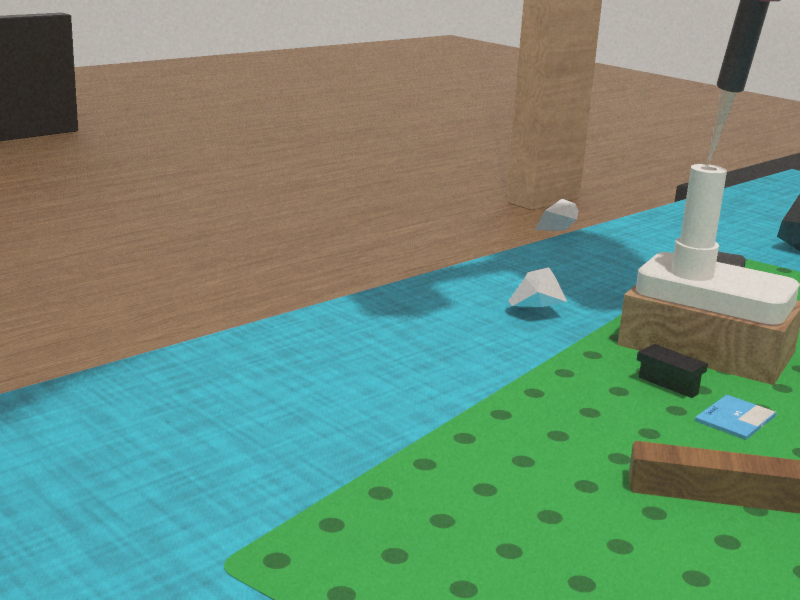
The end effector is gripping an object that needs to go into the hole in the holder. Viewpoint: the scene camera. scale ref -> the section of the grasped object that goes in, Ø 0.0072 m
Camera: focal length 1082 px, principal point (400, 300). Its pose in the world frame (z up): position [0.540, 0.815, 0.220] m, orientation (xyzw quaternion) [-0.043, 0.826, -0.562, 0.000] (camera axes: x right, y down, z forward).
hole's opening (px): (708, 168)
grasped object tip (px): (708, 163)
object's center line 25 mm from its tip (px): (722, 113)
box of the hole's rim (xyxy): [700, 166, 717, 170]
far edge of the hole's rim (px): (709, 166)
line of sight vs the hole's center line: 76.7°
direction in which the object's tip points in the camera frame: [-0.15, 0.89, 0.43]
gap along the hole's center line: 2 mm
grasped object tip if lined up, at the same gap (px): (709, 165)
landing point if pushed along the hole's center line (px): (707, 166)

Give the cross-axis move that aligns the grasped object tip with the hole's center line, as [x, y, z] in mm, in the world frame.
[0.3, 4.7, 0.0]

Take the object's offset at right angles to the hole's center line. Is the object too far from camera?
Yes

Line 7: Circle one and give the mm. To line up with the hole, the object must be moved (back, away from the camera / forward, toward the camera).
Forward, toward the camera, 5 mm

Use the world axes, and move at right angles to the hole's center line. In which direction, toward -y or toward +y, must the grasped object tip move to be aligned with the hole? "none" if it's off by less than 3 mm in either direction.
+y

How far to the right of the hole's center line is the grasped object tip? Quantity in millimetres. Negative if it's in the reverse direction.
-1

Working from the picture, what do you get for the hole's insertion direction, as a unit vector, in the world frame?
[0.00, 0.00, -1.00]

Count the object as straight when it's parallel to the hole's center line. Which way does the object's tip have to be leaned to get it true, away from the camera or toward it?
Toward

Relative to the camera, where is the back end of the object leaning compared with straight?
Toward the camera

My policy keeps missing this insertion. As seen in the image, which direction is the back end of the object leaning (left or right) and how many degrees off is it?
Right, 6.8 degrees

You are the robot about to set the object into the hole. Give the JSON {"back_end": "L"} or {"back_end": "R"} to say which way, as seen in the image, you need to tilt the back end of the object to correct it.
{"back_end": "L"}
